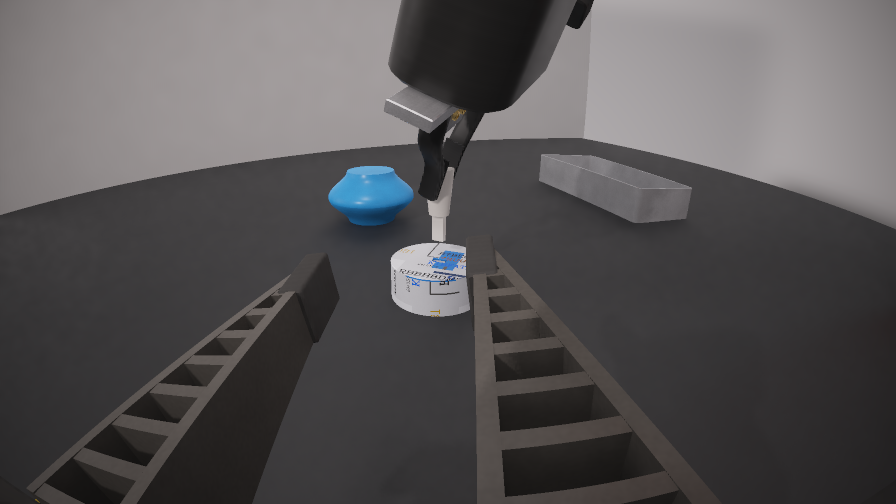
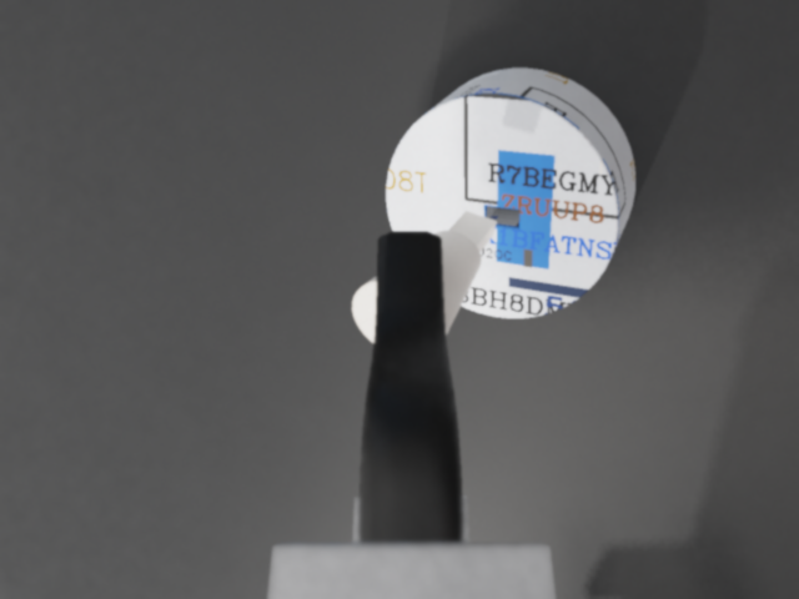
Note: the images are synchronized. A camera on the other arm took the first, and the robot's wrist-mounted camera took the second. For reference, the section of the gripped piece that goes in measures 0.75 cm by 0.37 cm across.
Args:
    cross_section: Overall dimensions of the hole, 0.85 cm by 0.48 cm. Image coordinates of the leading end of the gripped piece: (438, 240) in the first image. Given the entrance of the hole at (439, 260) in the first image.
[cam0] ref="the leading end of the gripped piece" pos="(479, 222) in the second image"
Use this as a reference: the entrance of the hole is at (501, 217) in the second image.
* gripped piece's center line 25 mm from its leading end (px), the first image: (439, 200)
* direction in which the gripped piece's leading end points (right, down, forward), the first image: [-0.01, 0.93, 0.38]
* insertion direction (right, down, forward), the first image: [-0.03, 0.92, 0.38]
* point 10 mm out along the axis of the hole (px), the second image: (489, 234)
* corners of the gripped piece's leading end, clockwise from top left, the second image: (466, 210), (497, 220), (493, 235), (463, 224)
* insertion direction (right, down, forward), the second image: [0.40, -0.47, 0.79]
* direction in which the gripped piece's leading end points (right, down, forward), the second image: [0.41, -0.47, 0.78]
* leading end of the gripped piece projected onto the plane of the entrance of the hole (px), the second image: (495, 202)
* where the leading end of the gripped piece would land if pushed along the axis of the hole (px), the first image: (438, 257)
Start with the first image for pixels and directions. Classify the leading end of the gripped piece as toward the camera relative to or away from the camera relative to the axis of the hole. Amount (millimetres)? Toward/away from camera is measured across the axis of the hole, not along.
away, 3.9 mm
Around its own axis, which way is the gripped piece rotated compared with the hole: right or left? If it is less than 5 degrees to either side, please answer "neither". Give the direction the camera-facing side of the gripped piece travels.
left
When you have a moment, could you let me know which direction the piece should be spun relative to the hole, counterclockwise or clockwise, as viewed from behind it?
Counterclockwise
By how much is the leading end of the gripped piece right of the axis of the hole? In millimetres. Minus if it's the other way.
-0.5
